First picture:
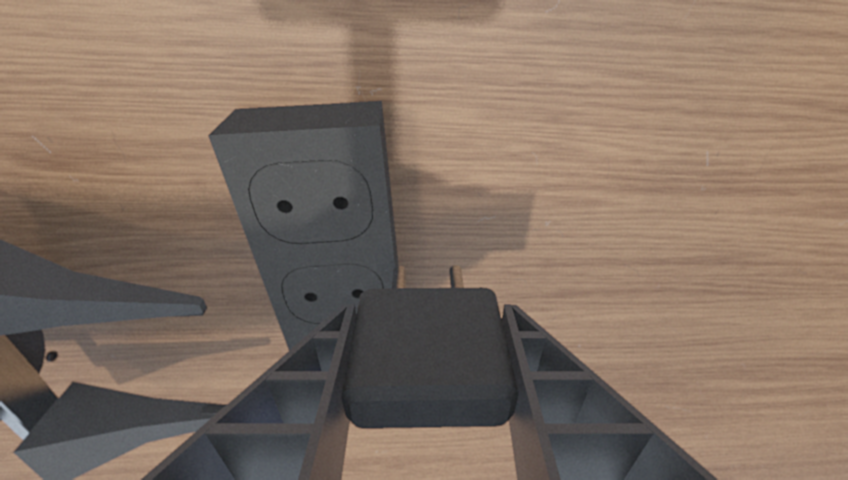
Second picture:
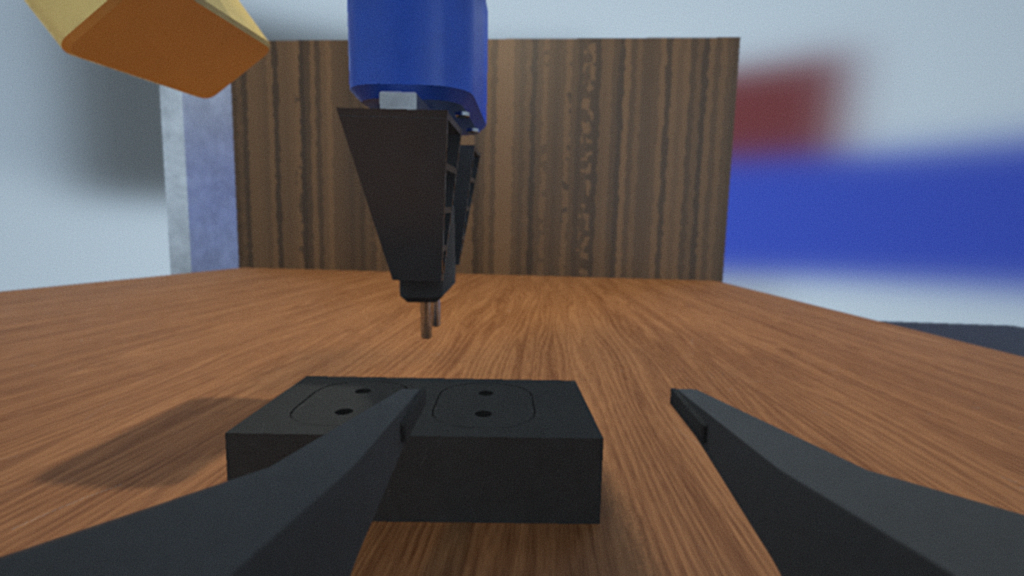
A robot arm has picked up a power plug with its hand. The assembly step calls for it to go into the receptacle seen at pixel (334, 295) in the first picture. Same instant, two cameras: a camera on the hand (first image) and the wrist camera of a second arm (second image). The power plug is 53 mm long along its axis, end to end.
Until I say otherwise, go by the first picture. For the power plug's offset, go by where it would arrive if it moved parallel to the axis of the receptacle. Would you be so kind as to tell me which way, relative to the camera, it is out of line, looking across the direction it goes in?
Toward the camera

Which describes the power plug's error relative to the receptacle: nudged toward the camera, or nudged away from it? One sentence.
It's nudged toward the camera.

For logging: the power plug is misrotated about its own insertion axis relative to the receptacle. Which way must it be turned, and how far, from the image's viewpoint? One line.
counterclockwise 2 degrees

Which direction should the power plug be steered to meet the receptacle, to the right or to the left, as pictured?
It should be steered to the left.

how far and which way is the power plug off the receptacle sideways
33.7 mm right

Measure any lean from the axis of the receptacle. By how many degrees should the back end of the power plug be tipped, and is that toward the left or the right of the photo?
3°, toward the right.

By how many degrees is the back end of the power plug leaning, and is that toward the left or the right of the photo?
3°, toward the left.
